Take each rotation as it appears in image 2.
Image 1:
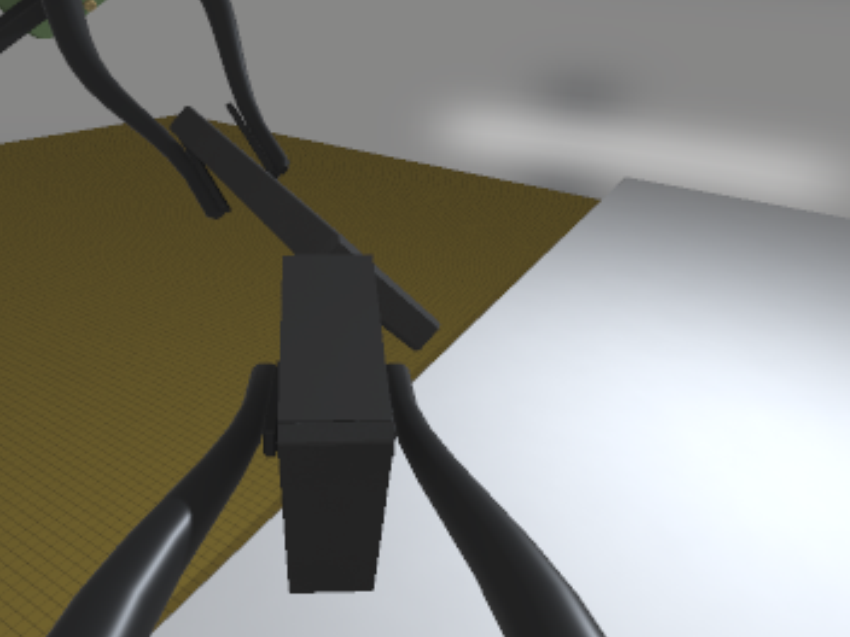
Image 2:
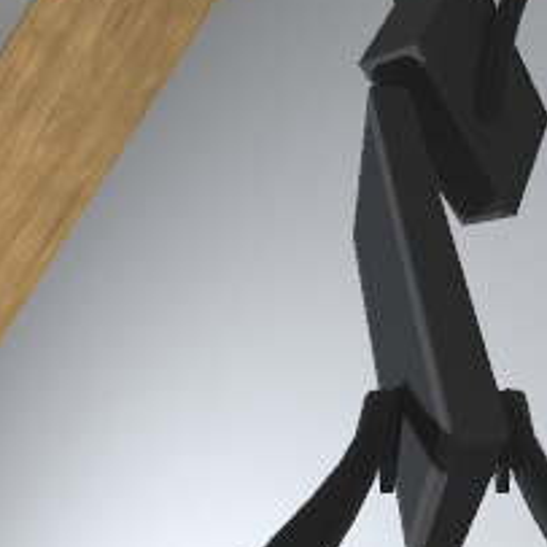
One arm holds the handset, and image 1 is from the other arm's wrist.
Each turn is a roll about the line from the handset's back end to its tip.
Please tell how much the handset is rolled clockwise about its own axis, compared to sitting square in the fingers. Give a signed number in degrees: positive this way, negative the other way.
11
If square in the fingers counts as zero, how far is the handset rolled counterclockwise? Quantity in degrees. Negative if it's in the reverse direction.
-11
